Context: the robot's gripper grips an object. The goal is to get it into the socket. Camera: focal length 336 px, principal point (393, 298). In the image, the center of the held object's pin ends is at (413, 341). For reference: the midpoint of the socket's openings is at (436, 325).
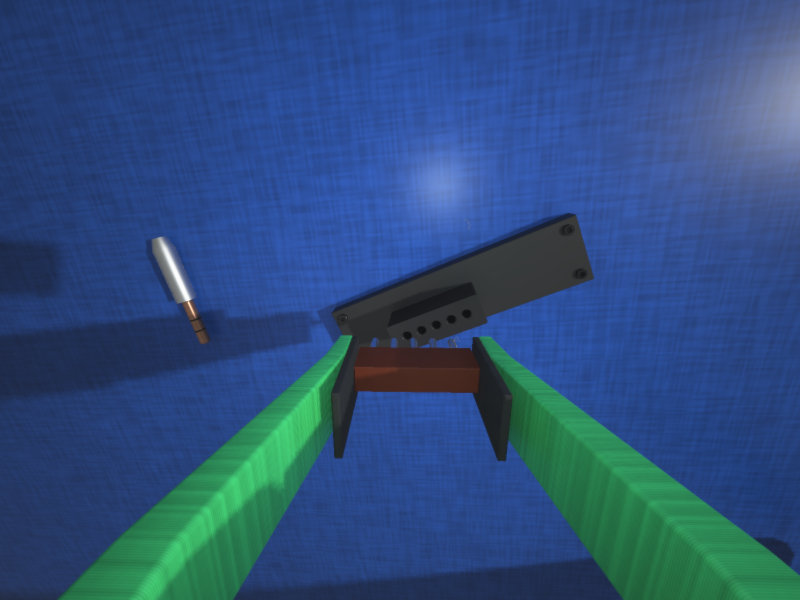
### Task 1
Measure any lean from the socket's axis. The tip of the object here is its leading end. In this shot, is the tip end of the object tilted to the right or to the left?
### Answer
It's tilted to the left.
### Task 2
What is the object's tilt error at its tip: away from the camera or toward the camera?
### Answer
The tip is off by 4.1° away from the camera.
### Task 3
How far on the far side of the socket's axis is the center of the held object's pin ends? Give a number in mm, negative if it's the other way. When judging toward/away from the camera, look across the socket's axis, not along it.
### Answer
-5
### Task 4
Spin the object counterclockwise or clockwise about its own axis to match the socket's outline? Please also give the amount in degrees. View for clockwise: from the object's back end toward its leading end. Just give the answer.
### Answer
24.1 deg counterclockwise
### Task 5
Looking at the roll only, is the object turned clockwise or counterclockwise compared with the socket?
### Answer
Clockwise
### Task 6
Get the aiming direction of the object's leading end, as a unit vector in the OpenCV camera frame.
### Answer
[0.02, -0.27, 0.96]
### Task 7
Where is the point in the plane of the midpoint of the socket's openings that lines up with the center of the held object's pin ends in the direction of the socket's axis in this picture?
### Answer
(416, 316)
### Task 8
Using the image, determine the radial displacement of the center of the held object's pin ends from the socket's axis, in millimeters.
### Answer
11
